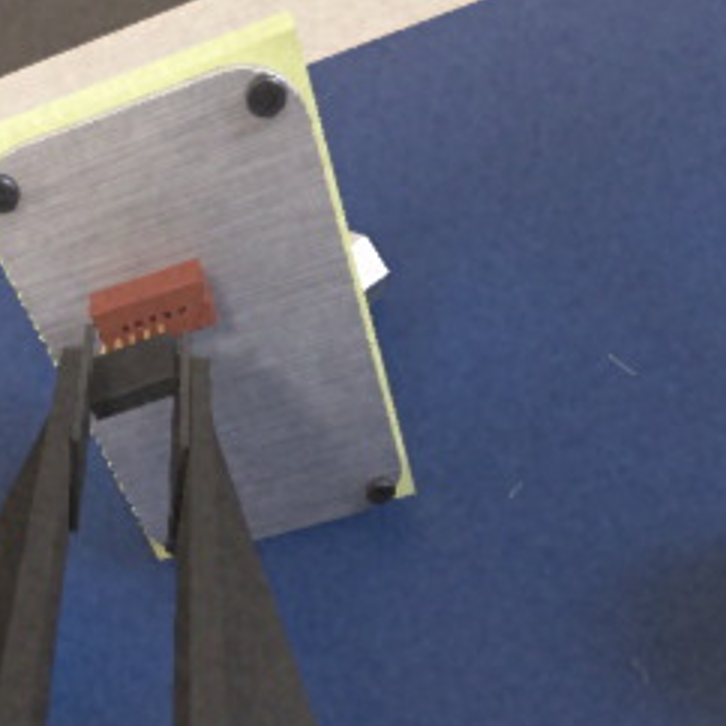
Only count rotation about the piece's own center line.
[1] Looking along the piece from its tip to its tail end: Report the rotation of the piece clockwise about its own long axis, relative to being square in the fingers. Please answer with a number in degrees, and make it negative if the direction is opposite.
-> 25
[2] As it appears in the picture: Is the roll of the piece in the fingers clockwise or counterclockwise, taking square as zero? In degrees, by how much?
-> 25 degrees counterclockwise
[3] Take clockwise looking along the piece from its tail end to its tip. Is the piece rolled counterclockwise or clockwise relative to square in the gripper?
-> Counterclockwise
